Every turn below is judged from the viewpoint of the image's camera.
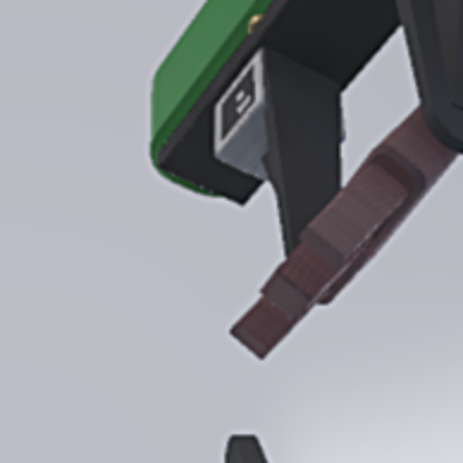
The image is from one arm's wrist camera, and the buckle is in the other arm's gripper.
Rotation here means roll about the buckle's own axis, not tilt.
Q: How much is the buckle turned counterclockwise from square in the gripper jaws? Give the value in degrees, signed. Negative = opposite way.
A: 5
